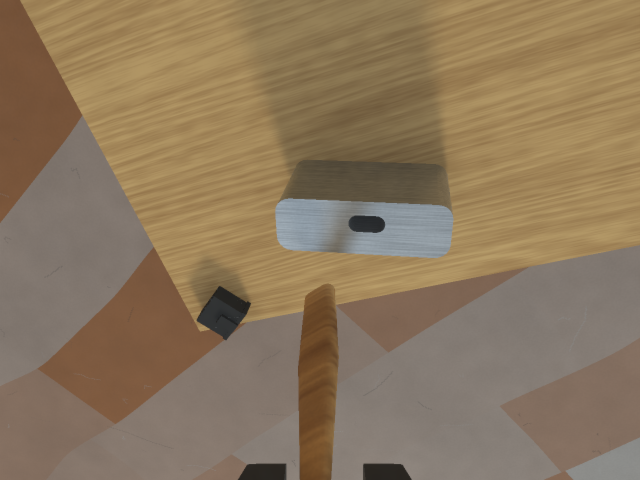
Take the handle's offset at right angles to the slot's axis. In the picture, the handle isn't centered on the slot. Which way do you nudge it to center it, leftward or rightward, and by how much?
Rightward, 11 mm

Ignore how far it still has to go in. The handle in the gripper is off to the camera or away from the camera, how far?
Away from the camera, 27 mm.

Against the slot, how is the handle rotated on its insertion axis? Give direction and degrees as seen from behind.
Anticlockwise 31.1°

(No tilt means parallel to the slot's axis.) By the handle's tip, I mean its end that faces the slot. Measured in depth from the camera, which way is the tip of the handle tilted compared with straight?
Away from the camera

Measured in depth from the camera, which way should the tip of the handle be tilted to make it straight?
Toward the camera

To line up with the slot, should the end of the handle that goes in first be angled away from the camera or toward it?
toward

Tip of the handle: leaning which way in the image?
Left
